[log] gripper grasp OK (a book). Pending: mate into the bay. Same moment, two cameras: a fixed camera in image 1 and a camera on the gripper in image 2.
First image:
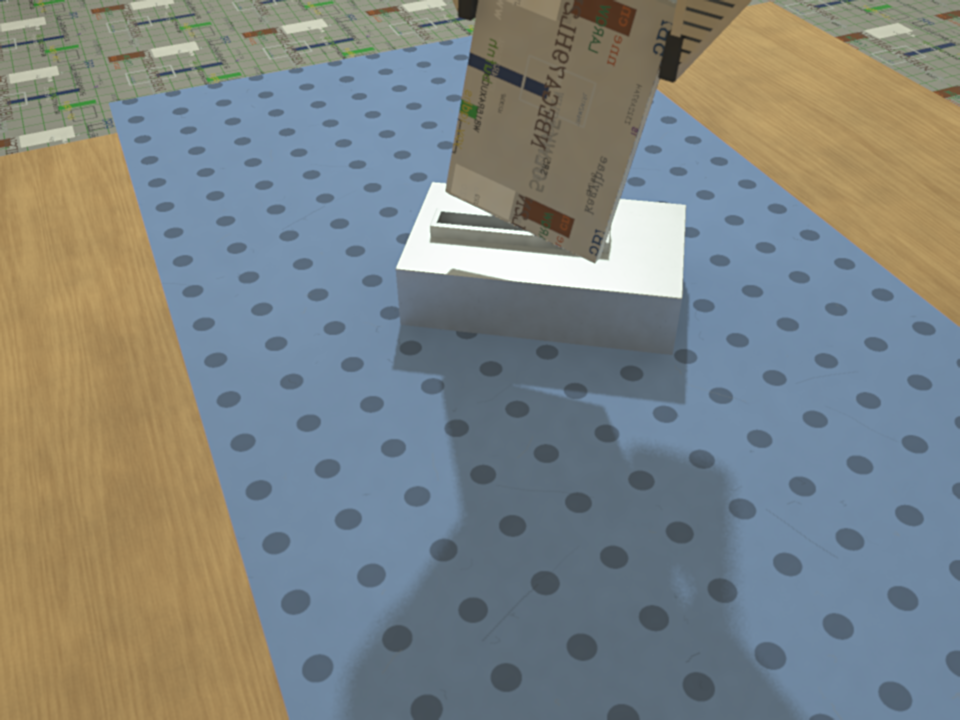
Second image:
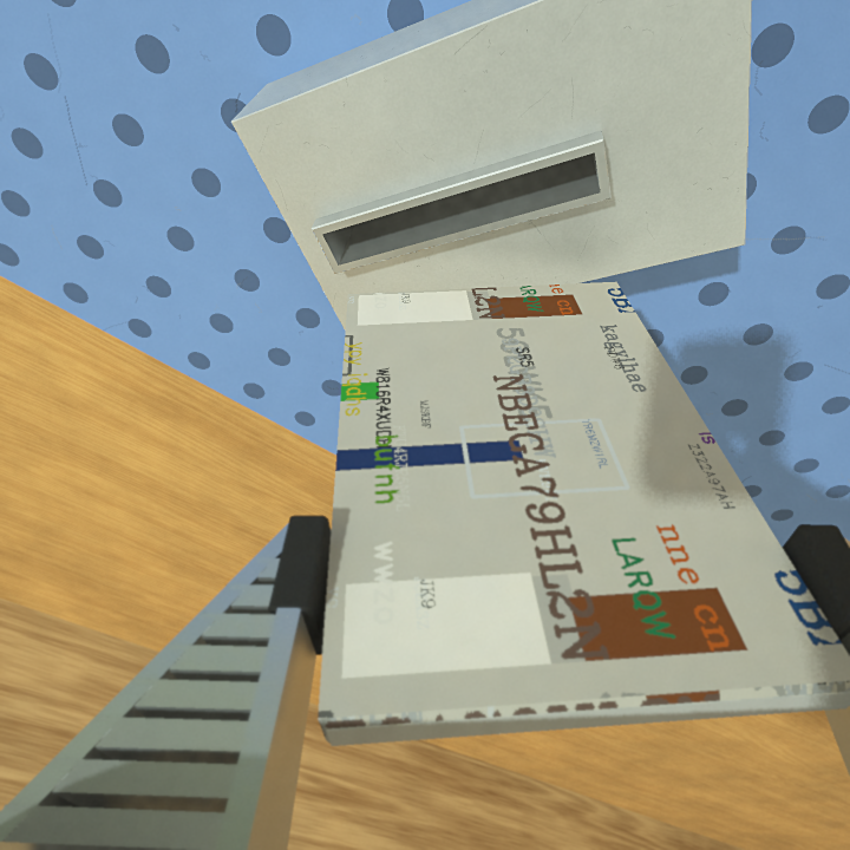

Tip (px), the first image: [521, 224]
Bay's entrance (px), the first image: [520, 224]
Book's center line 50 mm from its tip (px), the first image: [547, 123]
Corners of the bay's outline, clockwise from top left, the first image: [440, 210], [605, 226], [603, 239], [435, 223]
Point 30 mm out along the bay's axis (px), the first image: [521, 167]
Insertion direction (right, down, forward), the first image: [0.01, 0.75, 0.67]
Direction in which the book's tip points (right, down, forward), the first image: [-0.17, 0.71, 0.68]
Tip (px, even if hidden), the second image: [482, 298]
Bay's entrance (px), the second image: [453, 214]
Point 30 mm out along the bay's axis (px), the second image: [443, 273]
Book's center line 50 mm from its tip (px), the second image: [513, 415]
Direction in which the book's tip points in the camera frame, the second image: [-0.06, -0.67, 0.74]
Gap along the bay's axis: 13.3 mm
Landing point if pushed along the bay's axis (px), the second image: [484, 272]
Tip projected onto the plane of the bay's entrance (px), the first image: [520, 250]
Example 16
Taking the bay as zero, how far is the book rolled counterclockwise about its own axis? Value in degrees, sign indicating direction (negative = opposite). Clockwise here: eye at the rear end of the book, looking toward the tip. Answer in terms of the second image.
-18.8
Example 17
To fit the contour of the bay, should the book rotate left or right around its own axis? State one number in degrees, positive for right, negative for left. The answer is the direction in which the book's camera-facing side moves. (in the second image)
-18.8
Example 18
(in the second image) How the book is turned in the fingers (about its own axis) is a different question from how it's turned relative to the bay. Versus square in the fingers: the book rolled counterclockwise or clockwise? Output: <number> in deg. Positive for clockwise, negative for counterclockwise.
-0.1
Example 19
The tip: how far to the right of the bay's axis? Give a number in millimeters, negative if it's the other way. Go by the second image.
10.6
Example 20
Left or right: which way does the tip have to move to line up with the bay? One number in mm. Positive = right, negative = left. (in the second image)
-10.6
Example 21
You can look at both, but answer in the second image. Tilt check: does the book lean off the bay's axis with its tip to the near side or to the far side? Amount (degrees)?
Far side, 4.4°
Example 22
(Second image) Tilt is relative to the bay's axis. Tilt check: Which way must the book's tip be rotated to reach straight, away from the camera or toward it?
The tip must be rotated 4.4° toward the camera.
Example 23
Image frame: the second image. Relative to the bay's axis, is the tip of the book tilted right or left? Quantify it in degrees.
Left, 9.8°
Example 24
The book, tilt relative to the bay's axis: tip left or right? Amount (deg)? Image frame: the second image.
Left, 9.8°
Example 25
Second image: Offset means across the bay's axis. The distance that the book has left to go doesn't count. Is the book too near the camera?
No
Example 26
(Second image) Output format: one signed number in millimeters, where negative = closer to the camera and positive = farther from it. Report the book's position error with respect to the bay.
17.0
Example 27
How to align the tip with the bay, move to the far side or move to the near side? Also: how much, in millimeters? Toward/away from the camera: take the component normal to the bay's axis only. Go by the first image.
Far side, 20.1 mm
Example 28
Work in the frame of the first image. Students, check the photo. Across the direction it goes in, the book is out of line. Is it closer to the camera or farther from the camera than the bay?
Closer
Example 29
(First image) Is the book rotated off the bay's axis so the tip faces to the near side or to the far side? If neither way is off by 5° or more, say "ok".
ok
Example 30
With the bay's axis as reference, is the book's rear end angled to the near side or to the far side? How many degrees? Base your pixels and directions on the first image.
Near side, 1.4°
